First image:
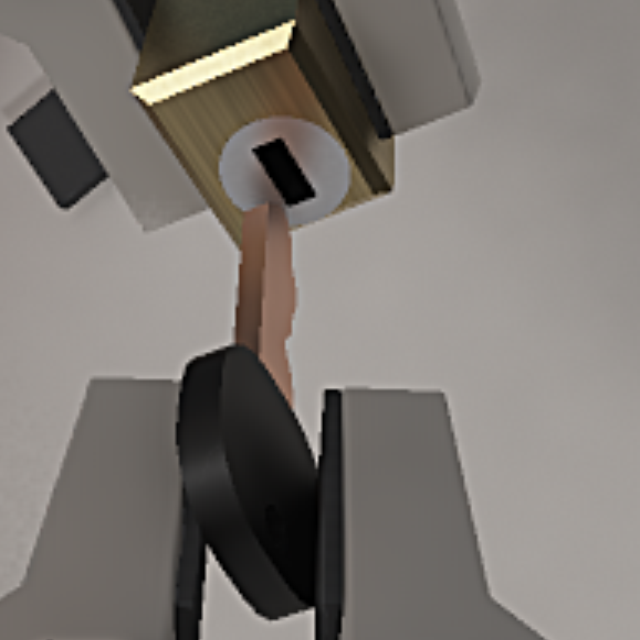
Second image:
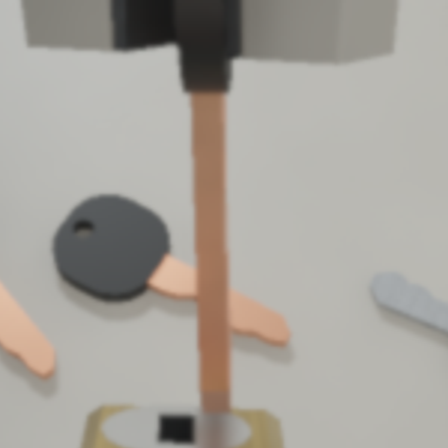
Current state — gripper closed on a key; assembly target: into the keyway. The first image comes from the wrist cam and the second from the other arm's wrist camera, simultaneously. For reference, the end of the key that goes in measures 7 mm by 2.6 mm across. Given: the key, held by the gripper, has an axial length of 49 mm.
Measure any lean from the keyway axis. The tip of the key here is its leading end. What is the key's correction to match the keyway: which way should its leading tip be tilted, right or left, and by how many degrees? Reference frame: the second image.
Left, 3.3 degrees

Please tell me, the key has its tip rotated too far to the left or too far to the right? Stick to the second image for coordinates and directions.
Too far to the right.

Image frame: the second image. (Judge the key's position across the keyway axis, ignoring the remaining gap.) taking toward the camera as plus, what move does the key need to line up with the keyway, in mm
+4 mm

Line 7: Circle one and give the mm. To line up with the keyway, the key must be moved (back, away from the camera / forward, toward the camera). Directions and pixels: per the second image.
Forward, toward the camera, 4 mm

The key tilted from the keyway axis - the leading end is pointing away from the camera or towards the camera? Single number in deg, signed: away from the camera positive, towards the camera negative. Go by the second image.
0.3

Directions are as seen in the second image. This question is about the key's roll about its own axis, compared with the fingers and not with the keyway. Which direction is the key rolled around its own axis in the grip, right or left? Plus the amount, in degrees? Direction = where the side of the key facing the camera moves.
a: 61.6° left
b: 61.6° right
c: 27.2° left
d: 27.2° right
d
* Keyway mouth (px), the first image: (285, 172)
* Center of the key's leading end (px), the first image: (272, 217)
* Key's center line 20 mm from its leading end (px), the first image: (265, 339)
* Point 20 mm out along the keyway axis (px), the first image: (268, 297)
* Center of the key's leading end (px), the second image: (216, 409)
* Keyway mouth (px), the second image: (177, 429)
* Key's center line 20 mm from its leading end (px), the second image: (211, 189)
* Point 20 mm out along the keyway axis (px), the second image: (182, 203)
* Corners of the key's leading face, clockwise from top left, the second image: (202, 405), (231, 405), (231, 413), (201, 413)
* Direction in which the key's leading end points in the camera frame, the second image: [-0.01, 0.94, 0.35]
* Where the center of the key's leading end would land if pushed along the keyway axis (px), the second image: (216, 415)
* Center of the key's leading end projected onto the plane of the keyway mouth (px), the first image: (272, 214)
